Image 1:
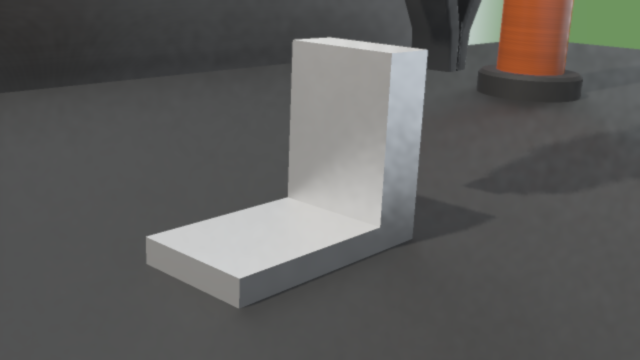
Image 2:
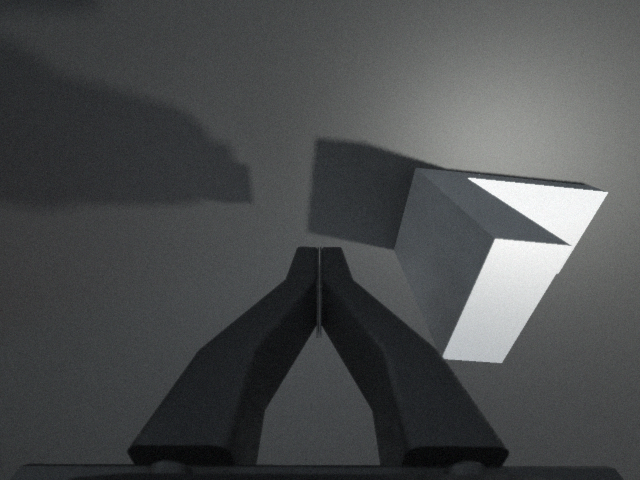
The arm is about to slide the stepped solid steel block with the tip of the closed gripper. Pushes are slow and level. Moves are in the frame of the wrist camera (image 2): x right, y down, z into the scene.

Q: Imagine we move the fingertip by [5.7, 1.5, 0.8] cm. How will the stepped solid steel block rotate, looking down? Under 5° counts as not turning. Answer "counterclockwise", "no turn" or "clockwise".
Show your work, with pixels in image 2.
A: The push goes from [319, 271] to [475, 309].
In image 2, it goes mostly right.
The center of mass is at [472, 240]. Projected to the push's height, it's at [516, 287].
The push's line passes below the center of mass.
Pushing right, below the center of mass, turns it counterclockwise.
Answer: counterclockwise

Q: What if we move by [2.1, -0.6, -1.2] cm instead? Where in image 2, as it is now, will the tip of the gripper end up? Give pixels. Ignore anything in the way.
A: [388, 257]

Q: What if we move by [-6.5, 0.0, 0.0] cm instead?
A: [127, 271]

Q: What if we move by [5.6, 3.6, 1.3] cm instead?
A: [464, 361]

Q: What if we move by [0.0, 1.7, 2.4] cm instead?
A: [319, 304]

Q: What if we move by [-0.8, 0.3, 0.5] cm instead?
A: [297, 279]

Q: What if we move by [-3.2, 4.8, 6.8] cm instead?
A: [263, 340]

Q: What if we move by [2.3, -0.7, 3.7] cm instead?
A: [369, 248]

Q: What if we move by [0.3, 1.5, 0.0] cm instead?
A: [326, 314]
